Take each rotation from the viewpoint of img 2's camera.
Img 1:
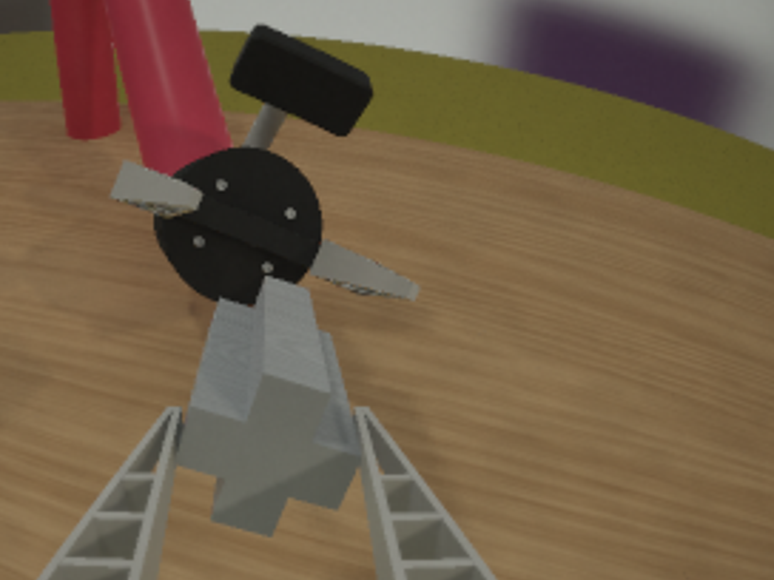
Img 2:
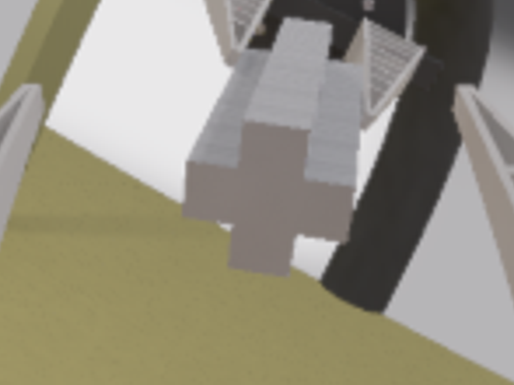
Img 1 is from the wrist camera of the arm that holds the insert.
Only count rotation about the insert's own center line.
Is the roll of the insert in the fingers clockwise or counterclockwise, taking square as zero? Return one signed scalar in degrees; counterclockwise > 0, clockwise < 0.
18
